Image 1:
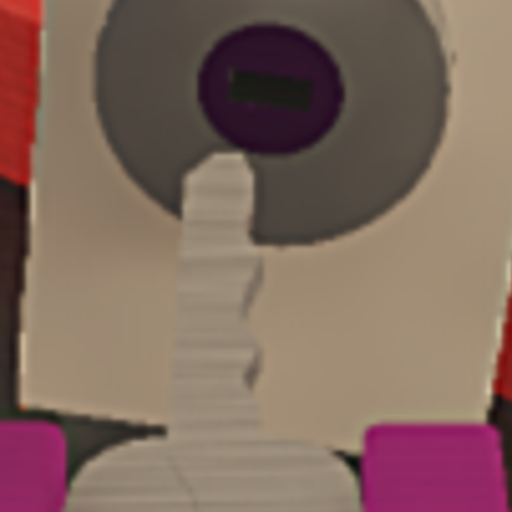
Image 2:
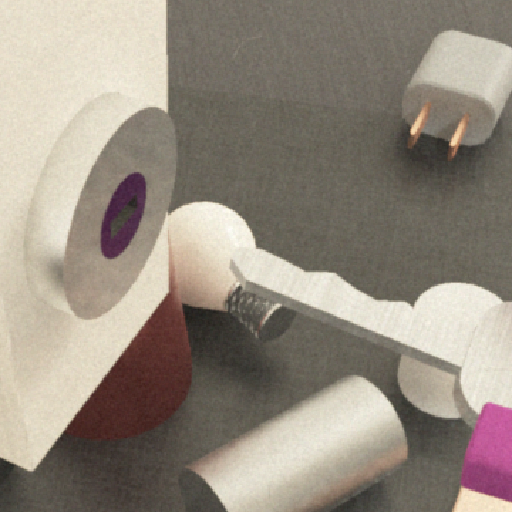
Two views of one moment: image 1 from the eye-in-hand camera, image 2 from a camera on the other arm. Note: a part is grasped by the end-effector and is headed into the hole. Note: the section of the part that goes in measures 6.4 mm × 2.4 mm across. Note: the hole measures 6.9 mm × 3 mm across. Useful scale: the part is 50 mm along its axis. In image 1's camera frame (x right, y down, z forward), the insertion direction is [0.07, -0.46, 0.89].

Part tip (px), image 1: (229, 165)
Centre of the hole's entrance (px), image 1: (270, 90)
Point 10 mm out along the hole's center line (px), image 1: (258, 147)
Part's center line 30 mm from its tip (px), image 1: (217, 437)
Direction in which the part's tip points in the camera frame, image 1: [-0.01, -0.57, 0.82]
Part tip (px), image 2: (233, 257)
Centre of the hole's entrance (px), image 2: (123, 216)
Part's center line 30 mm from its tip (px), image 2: (453, 346)
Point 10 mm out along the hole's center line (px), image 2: (189, 241)
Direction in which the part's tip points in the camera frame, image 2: [-0.92, -0.38, 0.11]
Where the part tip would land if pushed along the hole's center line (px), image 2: (116, 212)
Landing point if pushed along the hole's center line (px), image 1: (252, 64)
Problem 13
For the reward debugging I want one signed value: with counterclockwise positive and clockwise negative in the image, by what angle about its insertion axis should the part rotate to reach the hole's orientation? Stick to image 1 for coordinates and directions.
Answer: -7°
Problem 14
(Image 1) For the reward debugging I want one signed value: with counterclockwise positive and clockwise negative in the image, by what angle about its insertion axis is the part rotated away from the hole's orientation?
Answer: 7°
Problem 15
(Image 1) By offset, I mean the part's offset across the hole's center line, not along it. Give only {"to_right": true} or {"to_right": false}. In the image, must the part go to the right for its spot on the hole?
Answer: {"to_right": true}
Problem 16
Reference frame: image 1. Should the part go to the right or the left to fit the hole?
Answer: It should go to the right.
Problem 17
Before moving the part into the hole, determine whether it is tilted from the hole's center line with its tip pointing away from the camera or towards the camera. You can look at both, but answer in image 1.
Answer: Towards
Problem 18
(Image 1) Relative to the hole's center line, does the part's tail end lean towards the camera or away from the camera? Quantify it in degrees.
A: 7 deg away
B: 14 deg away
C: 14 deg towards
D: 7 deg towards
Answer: A
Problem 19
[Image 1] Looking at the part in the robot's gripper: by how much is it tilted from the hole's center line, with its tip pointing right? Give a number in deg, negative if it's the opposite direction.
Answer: -6
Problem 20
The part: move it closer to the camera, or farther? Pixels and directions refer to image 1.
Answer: Farther
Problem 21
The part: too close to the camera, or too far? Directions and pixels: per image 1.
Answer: Too close
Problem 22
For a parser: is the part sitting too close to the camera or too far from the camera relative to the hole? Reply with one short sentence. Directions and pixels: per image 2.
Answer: It is too close to the camera.
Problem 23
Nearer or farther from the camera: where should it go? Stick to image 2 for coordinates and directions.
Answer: farther
